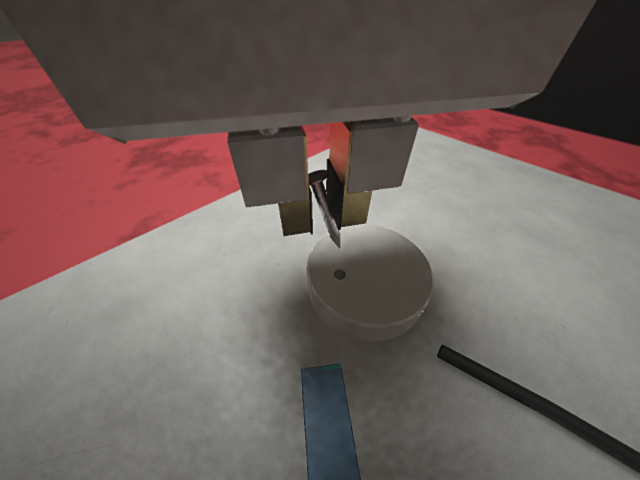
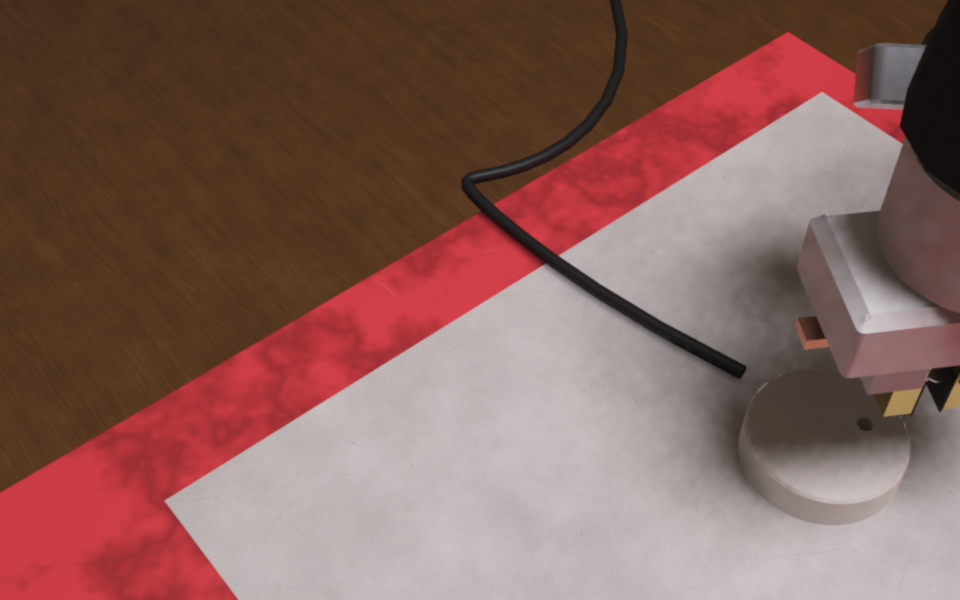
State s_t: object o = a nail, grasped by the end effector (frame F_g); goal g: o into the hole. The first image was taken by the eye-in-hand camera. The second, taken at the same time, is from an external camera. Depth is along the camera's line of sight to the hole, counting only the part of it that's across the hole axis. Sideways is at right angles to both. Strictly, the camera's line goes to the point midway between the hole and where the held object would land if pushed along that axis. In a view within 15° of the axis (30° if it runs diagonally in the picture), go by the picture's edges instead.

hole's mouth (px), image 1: [339, 273]
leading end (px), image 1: [339, 247]
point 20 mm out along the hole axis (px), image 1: [342, 248]
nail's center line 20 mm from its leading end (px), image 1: [327, 214]
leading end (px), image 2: [878, 406]
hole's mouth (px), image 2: [865, 423]
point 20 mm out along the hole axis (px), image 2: [876, 395]
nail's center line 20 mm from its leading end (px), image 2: [906, 387]
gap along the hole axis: 17.0 mm
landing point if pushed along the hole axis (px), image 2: [868, 430]
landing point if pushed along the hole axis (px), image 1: [337, 268]
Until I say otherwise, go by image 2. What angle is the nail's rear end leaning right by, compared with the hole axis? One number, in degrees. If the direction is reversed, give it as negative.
21
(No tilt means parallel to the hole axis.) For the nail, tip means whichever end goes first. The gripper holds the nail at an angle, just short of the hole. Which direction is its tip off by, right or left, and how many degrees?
Left, 21 degrees
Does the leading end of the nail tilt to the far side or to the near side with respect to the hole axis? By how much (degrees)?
far side, 2 degrees
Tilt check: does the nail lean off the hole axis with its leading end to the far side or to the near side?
far side
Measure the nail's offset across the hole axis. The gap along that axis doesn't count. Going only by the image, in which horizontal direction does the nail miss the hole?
Rightward
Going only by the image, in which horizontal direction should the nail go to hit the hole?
Leftward
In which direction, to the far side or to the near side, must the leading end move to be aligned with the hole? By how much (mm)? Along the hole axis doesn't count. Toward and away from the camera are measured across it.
far side, 2.6 mm
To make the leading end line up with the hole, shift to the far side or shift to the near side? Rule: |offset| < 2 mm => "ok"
far side
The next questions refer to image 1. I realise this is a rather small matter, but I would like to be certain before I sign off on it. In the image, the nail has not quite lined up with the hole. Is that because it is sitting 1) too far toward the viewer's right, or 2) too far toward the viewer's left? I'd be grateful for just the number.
2
